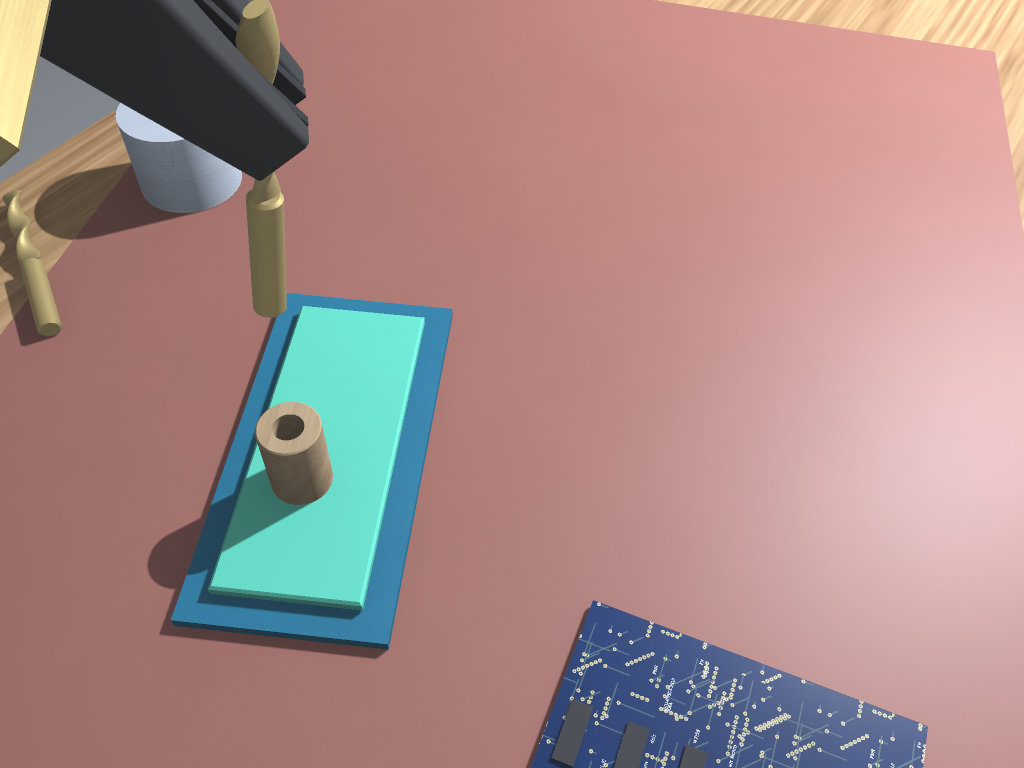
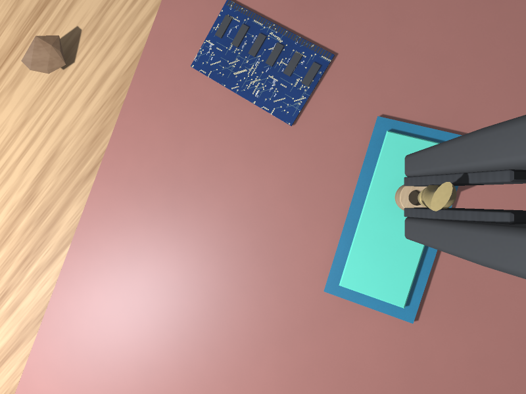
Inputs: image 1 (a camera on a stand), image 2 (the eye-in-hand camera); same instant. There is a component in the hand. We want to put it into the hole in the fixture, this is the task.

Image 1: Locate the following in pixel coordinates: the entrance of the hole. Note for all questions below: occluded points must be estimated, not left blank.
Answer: (288, 427)
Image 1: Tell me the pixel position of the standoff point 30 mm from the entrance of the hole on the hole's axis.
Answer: (267, 350)
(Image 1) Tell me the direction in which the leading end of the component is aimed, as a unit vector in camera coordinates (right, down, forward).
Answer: [-0.17, 0.62, 0.76]
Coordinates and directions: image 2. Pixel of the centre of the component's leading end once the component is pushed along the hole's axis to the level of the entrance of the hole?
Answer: (410, 197)
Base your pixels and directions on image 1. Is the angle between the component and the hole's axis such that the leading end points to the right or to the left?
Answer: Left
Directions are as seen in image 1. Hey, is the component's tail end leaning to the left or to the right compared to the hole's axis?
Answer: Right
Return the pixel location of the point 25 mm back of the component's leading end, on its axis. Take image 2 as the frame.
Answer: (430, 197)
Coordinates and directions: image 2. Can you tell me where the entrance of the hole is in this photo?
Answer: (416, 197)
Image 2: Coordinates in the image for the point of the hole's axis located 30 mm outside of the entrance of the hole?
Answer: (428, 197)
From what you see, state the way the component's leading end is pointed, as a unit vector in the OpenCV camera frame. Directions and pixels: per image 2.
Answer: [0.39, 0.01, 0.92]
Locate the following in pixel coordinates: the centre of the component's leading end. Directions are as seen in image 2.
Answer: (427, 197)
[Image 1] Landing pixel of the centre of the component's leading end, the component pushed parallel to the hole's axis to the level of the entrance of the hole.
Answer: (299, 425)
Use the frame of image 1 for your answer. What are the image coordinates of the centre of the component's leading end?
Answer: (269, 307)
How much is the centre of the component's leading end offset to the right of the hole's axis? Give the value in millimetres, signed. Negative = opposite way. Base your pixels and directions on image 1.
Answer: 2.8
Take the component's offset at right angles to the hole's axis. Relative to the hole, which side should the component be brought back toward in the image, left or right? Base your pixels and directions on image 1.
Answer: Left
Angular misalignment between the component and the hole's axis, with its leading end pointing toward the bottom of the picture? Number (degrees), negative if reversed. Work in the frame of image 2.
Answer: 0
